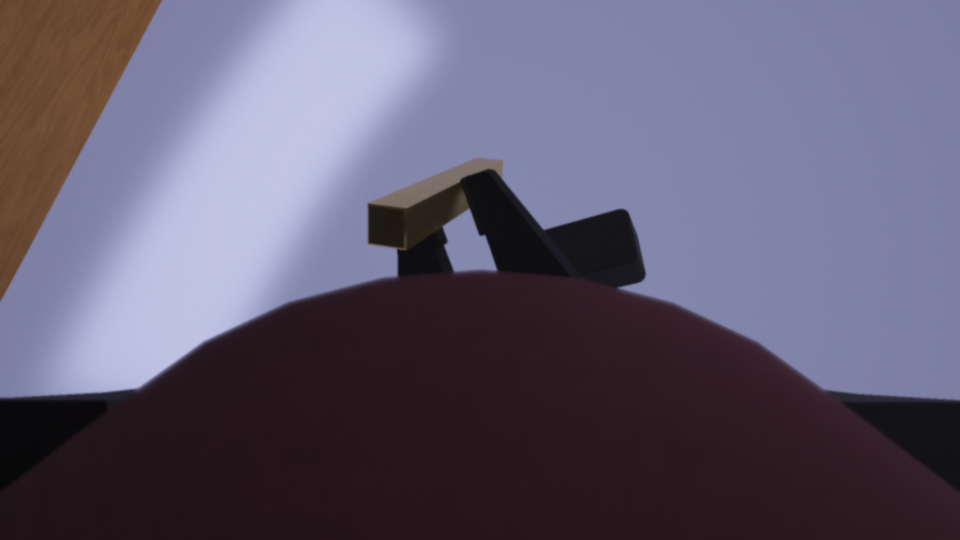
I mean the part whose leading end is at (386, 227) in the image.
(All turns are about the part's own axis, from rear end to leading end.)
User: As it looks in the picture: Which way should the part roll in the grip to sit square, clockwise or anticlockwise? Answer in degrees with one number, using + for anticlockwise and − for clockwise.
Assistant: 23
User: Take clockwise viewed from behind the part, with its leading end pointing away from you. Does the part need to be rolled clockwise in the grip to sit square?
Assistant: Yes
